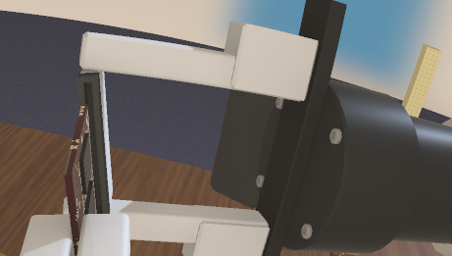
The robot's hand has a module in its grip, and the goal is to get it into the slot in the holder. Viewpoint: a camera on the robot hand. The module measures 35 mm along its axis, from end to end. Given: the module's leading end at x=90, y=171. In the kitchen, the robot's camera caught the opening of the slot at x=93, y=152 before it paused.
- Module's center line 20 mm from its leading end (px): x=83, y=213
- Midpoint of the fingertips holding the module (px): x=81, y=230
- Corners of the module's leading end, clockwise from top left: x=81, y=105, x=87, y=105, x=98, y=228, x=93, y=228
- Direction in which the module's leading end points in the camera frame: [-0.01, -0.60, 0.80]
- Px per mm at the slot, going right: 3.3
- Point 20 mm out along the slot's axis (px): x=85, y=178
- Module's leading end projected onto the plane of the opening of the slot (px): x=93, y=160
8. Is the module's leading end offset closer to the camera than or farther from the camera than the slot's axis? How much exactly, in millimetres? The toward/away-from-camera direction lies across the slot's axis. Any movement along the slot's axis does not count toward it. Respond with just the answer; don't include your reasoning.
Farther, 3 mm
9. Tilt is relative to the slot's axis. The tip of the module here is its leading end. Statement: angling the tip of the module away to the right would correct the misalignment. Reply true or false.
true
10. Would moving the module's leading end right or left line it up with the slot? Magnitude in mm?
Left, 1 mm
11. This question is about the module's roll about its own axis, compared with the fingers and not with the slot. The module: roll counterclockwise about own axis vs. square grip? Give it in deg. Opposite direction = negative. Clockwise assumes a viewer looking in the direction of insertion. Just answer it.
0
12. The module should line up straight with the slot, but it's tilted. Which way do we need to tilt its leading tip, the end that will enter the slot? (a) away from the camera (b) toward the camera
a
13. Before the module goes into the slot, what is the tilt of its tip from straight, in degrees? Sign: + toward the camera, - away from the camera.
+9°
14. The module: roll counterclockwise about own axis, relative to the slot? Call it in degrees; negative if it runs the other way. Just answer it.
-2
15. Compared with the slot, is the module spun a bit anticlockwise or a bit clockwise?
clockwise
